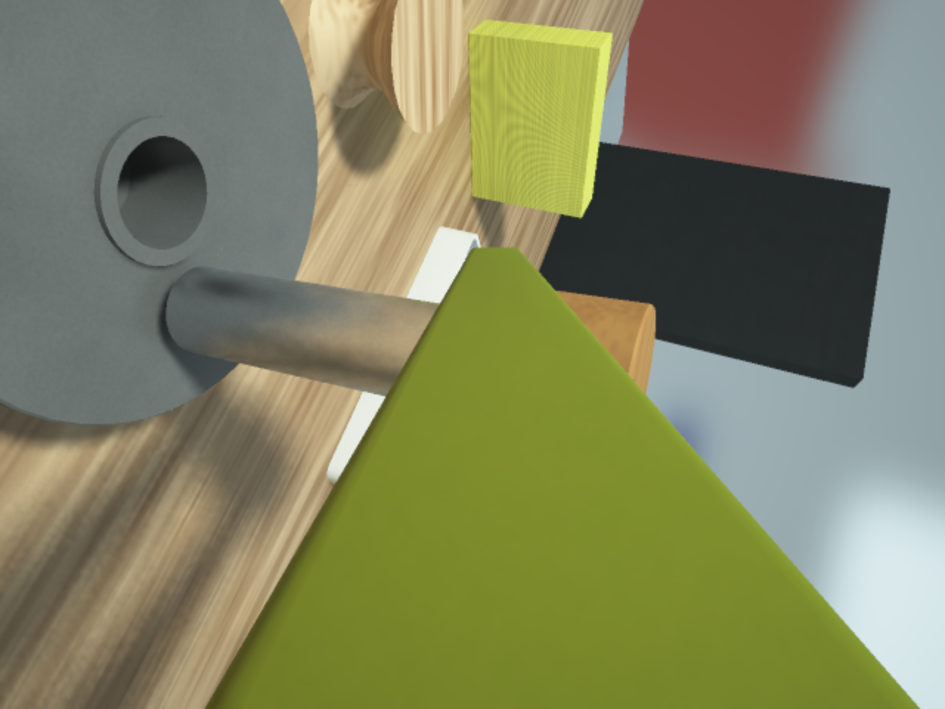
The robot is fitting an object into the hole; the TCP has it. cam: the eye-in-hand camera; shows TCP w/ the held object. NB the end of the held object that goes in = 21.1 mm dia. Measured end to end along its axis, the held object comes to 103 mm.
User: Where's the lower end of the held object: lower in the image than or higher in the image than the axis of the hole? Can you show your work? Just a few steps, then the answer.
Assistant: Leading end at (202, 309), hole at (165, 194)
Gap along the axis ≈ 3.4 mm
Pushed straight in, it lands at (191, 306)
Its miss has a component of 101.3 px down in the image
Scale that way ≈ 4.37 px/mm
Offset = 101.3 / 4.37 = 23.2 mm
Final answer: Lower
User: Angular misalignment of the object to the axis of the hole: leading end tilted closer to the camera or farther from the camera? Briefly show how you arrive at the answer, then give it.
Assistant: If it were straight, the object would be seen about 49° from end-on
It's seen about 45° from end-on
Its rear end leans 49 - 45 = 4° closer to the camera, so its leading end points farther from the camera
Final answer: Farther
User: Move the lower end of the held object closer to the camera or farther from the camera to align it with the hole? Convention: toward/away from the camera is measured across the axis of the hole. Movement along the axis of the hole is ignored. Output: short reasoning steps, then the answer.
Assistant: Leading end at (202, 309), hole at (165, 194)
Gap along the axis ≈ 3.4 mm
Pushed straight in, it lands at (191, 306)
Its miss has a component of 51.9 px farther from the camera
Scale that way ≈ 3.36 px/mm
Offset = 51.9 / 3.36 = 15.4 mm
Final answer: Closer
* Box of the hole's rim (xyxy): [117, 136, 206, 249]
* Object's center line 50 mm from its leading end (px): (382, 344)
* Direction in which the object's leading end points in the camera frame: [-0.92, -0.17, 0.36]
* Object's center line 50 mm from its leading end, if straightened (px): (385, 364)
